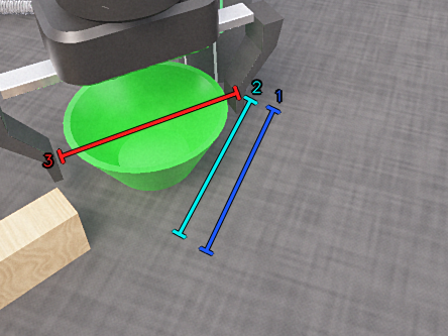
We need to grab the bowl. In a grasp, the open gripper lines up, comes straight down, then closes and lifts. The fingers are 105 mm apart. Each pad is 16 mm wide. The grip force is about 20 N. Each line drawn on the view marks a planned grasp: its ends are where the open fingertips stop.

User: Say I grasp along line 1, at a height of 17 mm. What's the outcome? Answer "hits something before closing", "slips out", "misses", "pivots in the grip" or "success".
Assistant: misses
